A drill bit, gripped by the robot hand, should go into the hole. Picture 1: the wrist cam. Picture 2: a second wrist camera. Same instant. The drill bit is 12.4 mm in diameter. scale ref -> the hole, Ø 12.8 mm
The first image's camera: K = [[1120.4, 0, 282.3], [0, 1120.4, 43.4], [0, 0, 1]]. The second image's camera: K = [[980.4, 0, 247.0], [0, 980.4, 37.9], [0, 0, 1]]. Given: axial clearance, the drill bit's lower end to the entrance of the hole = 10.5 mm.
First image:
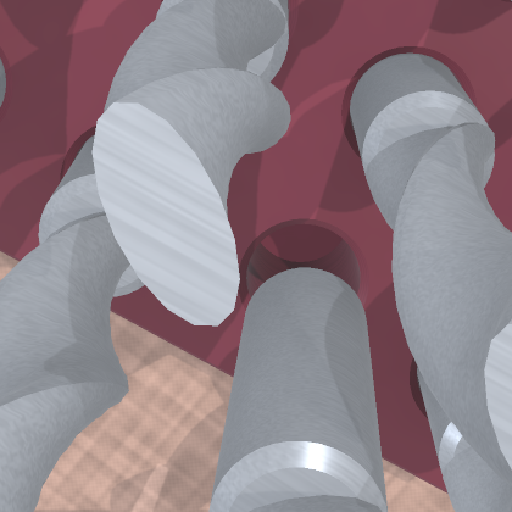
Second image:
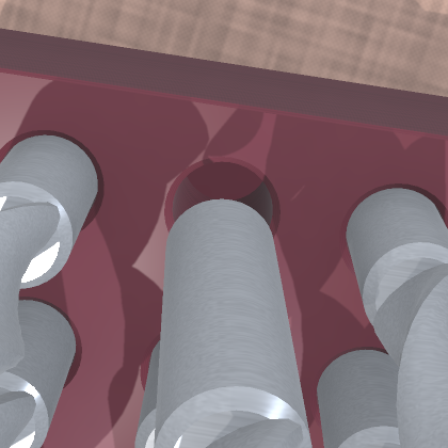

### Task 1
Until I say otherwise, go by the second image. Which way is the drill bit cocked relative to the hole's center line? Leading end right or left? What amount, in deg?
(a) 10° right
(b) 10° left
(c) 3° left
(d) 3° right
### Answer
c

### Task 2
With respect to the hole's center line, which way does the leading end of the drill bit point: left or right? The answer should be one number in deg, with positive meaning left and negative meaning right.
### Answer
3

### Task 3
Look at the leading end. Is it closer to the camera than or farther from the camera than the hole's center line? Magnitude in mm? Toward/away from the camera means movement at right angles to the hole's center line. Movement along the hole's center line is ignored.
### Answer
0 mm

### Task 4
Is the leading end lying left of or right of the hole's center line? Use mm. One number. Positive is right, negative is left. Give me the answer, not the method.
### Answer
0

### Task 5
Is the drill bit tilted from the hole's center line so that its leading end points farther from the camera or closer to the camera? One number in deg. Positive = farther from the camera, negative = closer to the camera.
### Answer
-3

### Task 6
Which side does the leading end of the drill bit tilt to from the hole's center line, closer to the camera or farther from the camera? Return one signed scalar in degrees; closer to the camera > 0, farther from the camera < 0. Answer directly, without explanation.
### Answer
3
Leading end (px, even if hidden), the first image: x=305, y=322
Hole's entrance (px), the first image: x=303, y=281
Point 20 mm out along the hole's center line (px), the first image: x=307, y=365
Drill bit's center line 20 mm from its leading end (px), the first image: x=302, y=410
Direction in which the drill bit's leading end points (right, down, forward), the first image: [0.03, -0.12, 0.99]
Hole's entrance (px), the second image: x=222, y=212
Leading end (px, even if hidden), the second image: x=219, y=245
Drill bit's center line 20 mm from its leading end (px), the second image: x=225, y=336
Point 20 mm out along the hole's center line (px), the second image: x=217, y=280
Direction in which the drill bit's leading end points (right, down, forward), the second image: [-0.05, -0.23, 0.97]
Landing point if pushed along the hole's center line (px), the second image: x=222, y=212
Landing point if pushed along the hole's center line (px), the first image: x=303, y=281

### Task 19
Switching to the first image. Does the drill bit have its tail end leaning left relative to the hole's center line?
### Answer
Yes

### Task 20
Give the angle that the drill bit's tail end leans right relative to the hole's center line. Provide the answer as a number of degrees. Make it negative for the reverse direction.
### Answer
-2
